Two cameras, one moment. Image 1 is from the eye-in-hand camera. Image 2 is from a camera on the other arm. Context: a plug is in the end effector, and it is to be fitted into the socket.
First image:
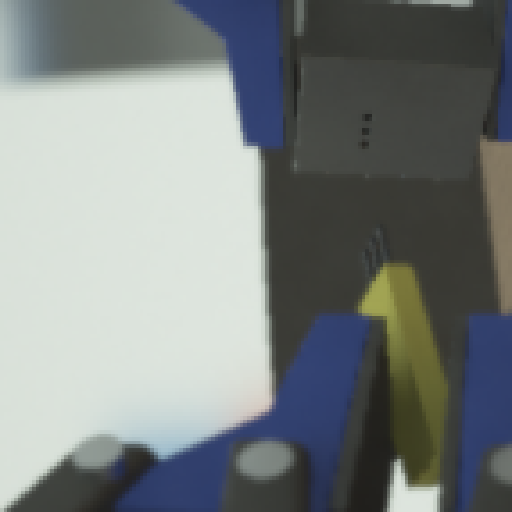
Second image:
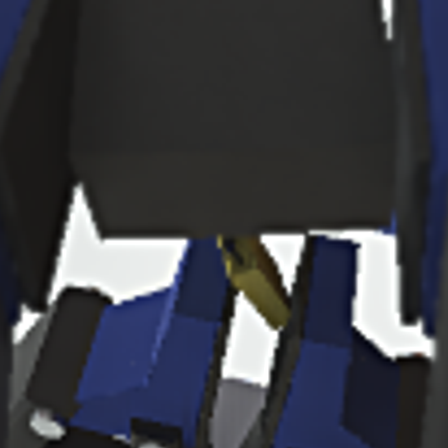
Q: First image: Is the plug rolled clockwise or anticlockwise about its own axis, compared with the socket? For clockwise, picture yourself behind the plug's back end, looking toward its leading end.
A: clockwise
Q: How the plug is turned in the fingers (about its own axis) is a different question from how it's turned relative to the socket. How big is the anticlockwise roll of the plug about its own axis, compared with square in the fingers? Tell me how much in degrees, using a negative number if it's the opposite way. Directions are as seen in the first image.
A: -28
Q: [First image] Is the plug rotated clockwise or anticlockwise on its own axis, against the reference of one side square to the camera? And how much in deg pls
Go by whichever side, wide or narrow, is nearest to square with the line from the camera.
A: 29 deg clockwise
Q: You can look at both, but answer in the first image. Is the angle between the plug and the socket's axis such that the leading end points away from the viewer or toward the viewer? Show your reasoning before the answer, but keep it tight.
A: If it were straight, the plug would be seen about 47° from end-on
It's seen about 54° from end-on
Its back end leans 54 - 47 = 7° away from the viewer, so its leading end points toward the viewer
Final answer: toward
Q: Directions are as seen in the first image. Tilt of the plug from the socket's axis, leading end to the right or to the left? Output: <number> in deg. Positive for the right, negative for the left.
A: -9
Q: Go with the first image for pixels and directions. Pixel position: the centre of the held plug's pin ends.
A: (372, 239)
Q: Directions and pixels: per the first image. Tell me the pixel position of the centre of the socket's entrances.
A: (366, 131)
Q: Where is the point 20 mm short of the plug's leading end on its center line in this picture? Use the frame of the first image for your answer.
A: (410, 379)
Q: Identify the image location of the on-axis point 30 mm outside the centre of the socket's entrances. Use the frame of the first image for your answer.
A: (375, 296)
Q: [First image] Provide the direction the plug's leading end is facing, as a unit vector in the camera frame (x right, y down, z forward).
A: [-0.27, -0.80, 0.54]
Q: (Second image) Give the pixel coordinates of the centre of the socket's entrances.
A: (205, 126)
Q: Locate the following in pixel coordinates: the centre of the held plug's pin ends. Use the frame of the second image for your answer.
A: (219, 222)
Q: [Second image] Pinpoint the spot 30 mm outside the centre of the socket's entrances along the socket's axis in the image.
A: (225, 255)
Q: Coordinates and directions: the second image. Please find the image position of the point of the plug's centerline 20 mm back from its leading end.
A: (258, 274)
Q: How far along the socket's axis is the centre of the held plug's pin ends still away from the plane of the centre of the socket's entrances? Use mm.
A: 20.8 mm
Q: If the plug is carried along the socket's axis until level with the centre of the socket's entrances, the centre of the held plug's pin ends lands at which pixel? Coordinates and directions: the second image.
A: (205, 126)
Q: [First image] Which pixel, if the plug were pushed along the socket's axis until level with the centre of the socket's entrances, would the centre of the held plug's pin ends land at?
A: (366, 131)
